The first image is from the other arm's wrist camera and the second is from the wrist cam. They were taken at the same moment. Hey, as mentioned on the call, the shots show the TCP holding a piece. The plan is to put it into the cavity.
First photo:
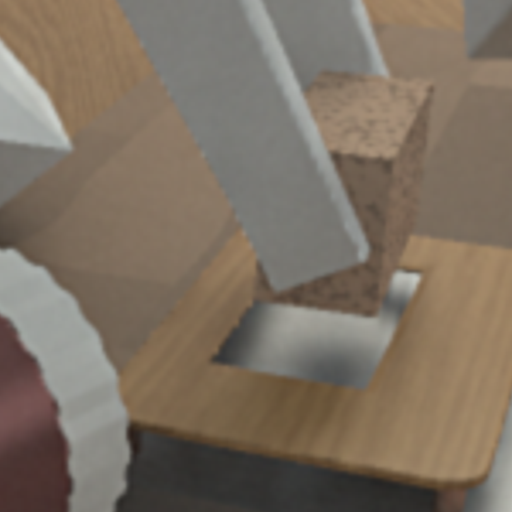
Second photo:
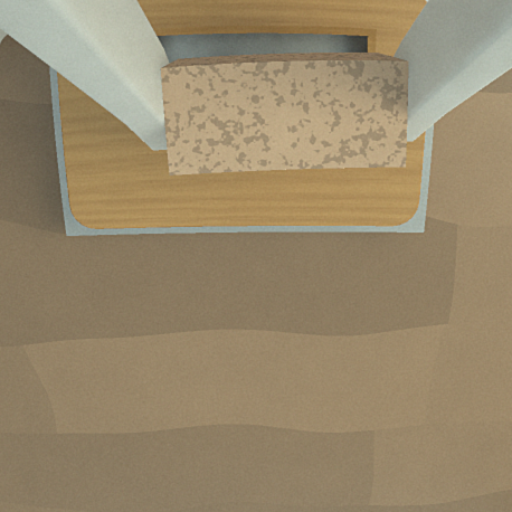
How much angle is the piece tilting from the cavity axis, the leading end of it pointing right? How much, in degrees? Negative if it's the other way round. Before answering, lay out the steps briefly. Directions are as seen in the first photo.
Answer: Leading end at (340, 258)
20 mm back along its center line: (349, 158)
If it were straight, that would be at (349, 158)
The difference has a component of 0.0 px left
At about 5.44 px/mm, that's 0.0 / 5.44 = 0.0 mm
Its rear end leans asin(0.0 / 20) = 0° that way
Answer: 0

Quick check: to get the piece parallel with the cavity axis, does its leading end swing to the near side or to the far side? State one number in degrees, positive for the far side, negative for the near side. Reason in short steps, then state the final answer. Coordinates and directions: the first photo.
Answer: If it were straight, the piece would be seen about 67° from end-on
It's seen about 67° from end-on
Its rear end leans 67 - 67 = 0°
Answer: 0

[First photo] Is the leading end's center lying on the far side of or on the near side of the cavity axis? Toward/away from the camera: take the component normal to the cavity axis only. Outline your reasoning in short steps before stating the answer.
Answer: Leading end at (340, 258), cavity at (323, 309)
Gap along the axis ≈ 9.1 mm
Pushed straight in, it lands at (336, 301)
Its miss has a component of 9.4 px to the far side
Scale that way ≈ 2.14 px/mm
Offset = 9.4 / 2.14 = 4.4 mm
Answer: Far side

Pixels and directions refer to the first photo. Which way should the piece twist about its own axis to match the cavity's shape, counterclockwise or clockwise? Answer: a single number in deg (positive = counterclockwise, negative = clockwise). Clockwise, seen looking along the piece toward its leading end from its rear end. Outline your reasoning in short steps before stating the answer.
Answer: Across its leading end, its midline runs from (284, 251) to (397, 266)
Matched to the cavity, that would run from (284, 250) to (397, 266)
So it's rolled about 2° counterclockwise
Answer: -2

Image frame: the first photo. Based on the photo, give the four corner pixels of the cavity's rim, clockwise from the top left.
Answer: (288, 247), (423, 267), (366, 386), (208, 358)

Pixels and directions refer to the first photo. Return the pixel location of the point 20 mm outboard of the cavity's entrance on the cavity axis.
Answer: (332, 212)

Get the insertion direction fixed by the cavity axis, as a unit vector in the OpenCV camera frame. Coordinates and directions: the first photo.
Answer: [0.00, 0.86, 0.51]

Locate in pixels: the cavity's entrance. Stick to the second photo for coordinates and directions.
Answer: (260, 88)

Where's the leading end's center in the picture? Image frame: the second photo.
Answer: (280, 97)

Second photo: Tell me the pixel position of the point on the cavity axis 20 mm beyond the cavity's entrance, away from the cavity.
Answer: (261, 97)

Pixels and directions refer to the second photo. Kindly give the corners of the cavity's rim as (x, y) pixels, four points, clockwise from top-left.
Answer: (151, 36), (368, 36), (364, 142), (156, 143)

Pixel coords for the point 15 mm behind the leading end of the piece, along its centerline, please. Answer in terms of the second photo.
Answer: (283, 106)

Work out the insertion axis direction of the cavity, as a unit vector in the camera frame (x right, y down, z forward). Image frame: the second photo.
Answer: [-0.03, -0.45, 0.89]

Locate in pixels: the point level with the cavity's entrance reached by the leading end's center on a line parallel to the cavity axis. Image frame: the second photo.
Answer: (278, 93)

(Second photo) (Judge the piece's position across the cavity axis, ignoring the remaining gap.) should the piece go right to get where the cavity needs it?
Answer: no

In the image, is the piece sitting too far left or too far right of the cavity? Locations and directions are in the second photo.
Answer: Right
